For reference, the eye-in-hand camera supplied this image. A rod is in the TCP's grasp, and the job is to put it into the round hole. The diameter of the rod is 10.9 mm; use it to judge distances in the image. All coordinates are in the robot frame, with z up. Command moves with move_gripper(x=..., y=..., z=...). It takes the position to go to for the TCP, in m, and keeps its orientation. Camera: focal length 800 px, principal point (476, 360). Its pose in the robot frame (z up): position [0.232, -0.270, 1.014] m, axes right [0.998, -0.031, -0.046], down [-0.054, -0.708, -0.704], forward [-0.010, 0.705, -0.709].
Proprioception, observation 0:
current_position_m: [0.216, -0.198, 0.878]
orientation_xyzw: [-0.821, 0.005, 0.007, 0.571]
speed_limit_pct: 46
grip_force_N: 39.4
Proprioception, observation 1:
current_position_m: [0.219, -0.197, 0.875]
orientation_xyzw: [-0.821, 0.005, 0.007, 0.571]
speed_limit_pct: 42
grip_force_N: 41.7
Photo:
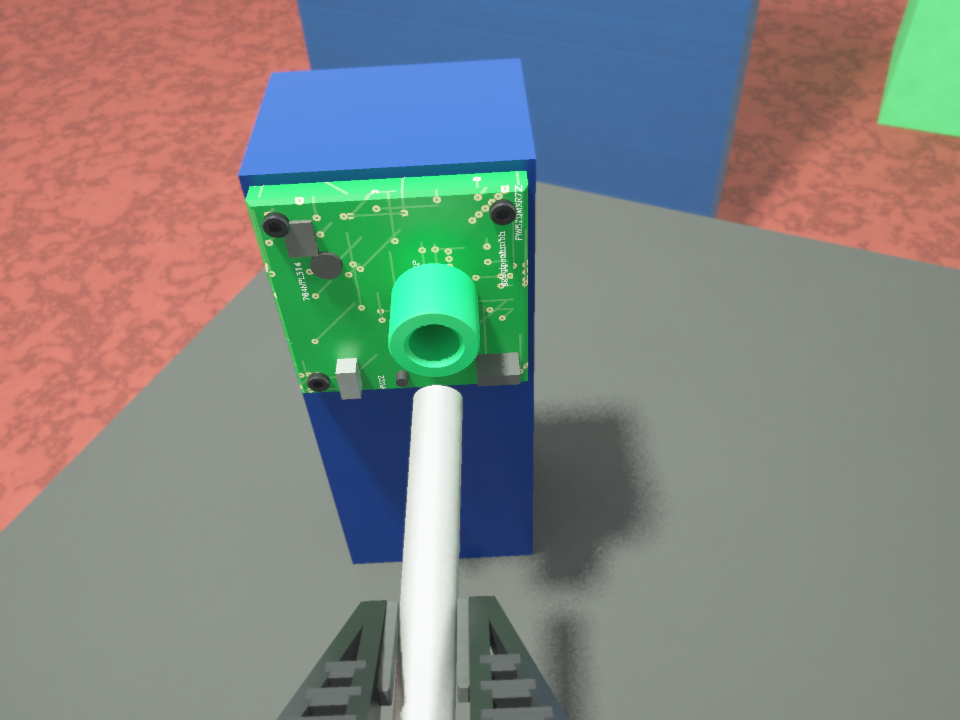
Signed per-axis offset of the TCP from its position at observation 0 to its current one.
[0.003, 0.001, -0.003]

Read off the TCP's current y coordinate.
-0.197 m

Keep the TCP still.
move_gripper(x=0.219, y=-0.197, z=0.875)

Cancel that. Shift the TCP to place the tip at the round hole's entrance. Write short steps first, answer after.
Now at [0.219, -0.197, 0.875]
Move by [0.000, 0.008, 0.009]
x: 0.219 + 0.000 = 0.219
y: -0.197 + 0.008 = -0.189
z: 0.875 + 0.009 = 0.884
So: move_gripper(x=0.219, y=-0.189, z=0.884)
